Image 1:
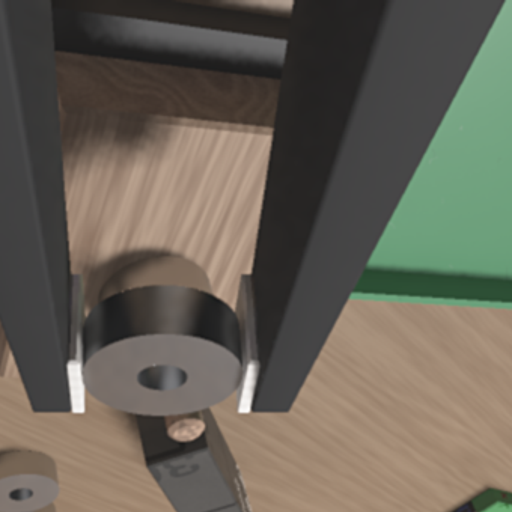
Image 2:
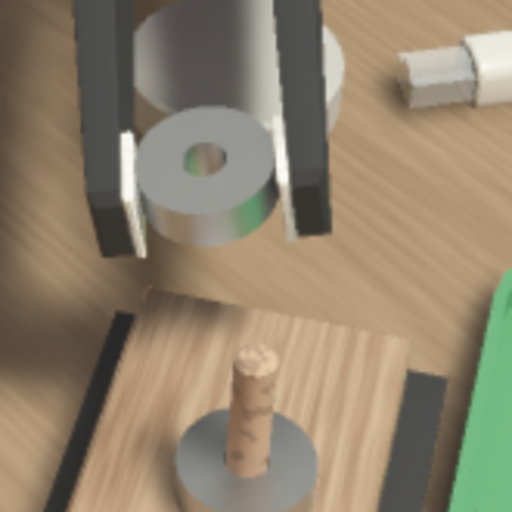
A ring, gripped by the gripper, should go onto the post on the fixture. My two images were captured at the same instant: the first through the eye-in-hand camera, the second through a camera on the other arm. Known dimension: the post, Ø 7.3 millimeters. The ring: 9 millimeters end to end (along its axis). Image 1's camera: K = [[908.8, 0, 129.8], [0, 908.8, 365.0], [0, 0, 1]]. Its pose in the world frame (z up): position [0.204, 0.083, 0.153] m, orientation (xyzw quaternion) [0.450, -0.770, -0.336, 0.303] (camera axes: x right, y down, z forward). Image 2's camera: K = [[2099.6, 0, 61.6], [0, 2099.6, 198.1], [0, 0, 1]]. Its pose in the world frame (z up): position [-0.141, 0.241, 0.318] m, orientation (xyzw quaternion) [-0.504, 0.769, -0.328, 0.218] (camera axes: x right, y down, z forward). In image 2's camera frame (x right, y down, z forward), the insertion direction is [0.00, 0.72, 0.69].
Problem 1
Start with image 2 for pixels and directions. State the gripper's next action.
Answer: Swing the ring's rear end 9° right and 7° farther from the camera, pivoting on its leading end. Move the ring 10 mm right and 35 mm closer to the camera. Then guide it straight on.
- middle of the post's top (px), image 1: (187, 433)
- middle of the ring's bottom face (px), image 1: (161, 329)
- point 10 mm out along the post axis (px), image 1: (198, 478)
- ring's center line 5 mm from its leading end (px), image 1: (161, 356)
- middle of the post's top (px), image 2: (256, 355)
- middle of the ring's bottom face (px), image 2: (210, 192)
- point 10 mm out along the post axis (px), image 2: (259, 313)
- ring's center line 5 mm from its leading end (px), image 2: (206, 174)
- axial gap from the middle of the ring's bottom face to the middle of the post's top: 2 mm
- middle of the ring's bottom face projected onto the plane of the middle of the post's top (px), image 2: (209, 202)
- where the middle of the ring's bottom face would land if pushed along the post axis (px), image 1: (158, 317)
